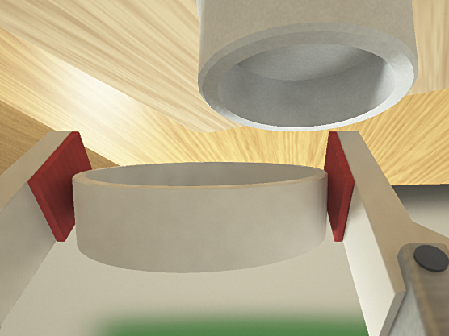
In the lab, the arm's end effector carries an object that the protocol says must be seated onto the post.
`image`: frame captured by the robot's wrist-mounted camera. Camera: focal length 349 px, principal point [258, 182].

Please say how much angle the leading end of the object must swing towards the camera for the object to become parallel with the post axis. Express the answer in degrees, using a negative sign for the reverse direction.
-20
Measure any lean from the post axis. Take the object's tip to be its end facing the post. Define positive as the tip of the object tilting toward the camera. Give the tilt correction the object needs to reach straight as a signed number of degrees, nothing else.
-20
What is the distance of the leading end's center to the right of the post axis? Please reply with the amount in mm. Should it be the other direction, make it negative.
-25.0
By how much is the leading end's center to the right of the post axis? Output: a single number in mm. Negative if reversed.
-25.0
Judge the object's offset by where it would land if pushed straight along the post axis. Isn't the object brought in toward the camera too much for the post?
No
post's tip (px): [304, 95]
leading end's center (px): [206, 170]
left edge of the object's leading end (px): [87, 170]
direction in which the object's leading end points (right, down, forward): [0.00, -0.99, -0.13]
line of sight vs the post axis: 64°
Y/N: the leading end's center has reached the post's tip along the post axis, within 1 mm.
no
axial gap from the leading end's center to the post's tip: 19.6 mm
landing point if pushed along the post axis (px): [209, 99]
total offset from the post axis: 25.1 mm
